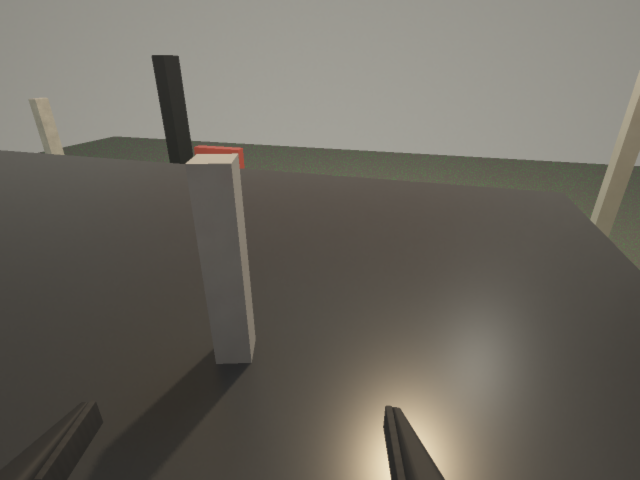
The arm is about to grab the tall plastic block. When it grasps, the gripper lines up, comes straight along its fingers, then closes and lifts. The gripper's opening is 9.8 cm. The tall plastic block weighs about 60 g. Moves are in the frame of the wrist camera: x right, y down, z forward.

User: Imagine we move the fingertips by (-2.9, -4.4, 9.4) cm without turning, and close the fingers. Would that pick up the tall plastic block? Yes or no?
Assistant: Yes

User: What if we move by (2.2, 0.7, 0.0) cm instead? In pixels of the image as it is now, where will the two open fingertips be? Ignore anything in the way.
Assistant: (164, 431) and (449, 436)

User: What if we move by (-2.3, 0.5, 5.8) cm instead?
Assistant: (121, 368) and (316, 371)

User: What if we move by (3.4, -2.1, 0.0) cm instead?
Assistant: (198, 351) and (483, 355)

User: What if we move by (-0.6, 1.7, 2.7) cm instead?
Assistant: (125, 420) and (358, 424)

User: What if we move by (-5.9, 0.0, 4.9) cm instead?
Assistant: (37, 363) and (240, 366)

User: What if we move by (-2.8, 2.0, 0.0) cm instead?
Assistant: (18, 468) and (300, 473)
